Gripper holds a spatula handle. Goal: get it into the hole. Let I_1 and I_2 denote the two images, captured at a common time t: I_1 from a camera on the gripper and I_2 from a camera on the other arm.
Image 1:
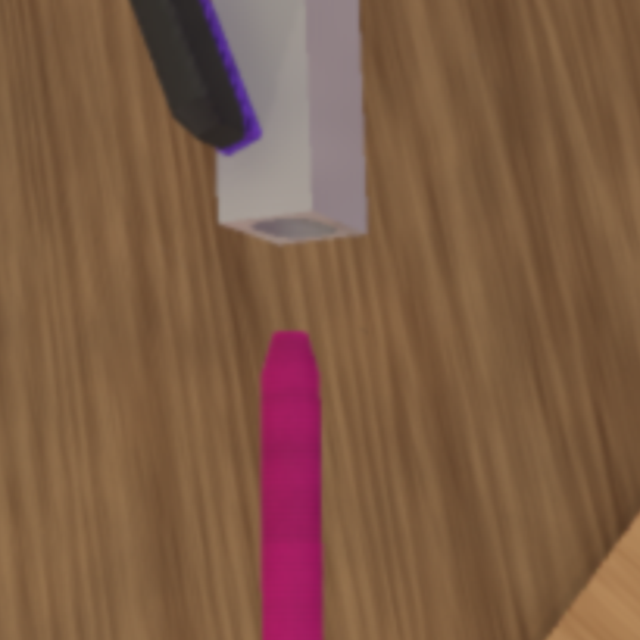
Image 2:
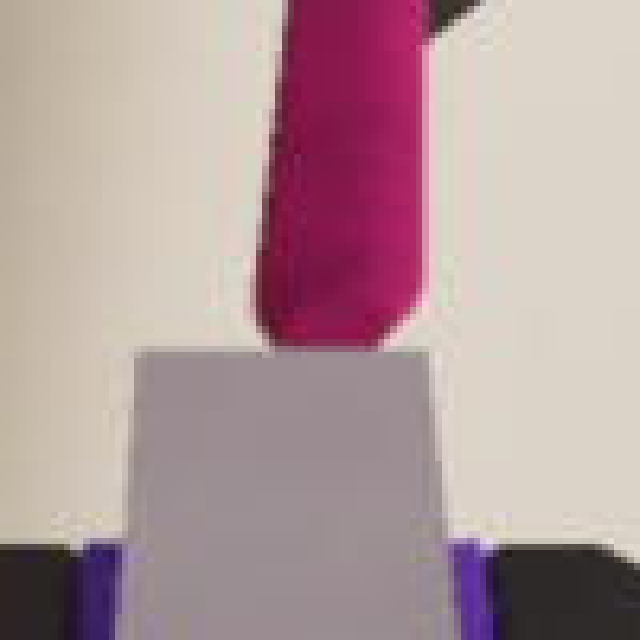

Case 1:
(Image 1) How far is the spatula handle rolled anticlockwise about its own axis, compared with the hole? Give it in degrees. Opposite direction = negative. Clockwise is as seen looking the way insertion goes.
-26
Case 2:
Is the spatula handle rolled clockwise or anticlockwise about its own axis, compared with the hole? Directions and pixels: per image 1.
clockwise
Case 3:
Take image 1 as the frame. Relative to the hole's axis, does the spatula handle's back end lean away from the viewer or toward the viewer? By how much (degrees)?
3° toward
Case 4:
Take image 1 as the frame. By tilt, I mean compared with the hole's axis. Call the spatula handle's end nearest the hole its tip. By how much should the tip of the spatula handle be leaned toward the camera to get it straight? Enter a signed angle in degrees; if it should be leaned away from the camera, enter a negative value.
3°
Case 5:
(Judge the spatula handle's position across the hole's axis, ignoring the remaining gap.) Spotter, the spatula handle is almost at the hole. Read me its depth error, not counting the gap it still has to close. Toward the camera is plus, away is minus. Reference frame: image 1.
+2.5 mm
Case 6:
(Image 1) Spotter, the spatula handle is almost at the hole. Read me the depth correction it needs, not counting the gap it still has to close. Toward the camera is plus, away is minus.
-2.5 mm
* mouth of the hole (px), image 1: (294, 228)
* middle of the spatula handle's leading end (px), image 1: (290, 335)
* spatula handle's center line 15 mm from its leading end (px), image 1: (291, 501)
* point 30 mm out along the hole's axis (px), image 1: (305, 554)
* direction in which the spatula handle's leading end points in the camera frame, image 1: [0.00, -0.98, 0.19]
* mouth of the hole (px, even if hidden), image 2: (282, 451)
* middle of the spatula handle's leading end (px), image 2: (335, 330)
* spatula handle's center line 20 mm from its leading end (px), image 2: (346, 151)
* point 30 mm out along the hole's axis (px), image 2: (277, 161)
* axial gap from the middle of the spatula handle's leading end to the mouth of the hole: 1.03 cm
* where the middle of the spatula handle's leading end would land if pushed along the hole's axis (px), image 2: (341, 442)
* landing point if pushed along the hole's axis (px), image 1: (286, 223)
